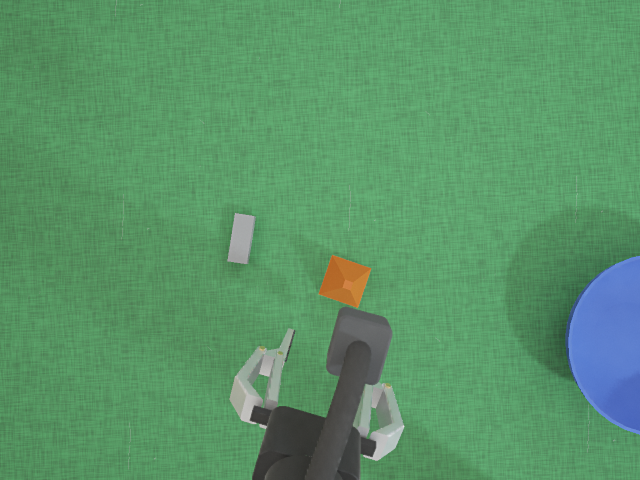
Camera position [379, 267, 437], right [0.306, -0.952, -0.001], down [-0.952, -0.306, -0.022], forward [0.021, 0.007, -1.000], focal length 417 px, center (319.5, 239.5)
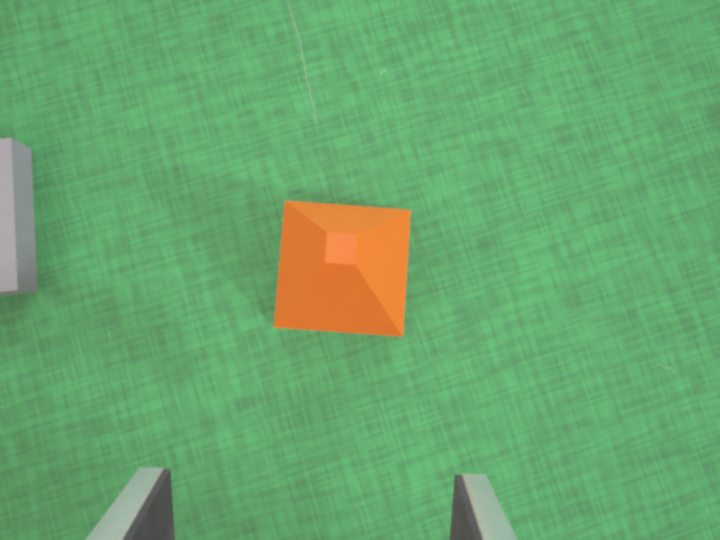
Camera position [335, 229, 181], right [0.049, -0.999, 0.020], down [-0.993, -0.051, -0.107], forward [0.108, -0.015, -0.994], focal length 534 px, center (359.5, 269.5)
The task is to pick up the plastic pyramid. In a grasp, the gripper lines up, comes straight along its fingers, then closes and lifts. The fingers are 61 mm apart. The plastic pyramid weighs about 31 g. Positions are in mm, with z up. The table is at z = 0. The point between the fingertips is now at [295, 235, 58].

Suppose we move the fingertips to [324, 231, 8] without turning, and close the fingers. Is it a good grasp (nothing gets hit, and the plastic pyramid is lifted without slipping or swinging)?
No.

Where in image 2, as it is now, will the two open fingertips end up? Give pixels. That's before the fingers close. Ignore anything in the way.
[246, 360] and [437, 364]
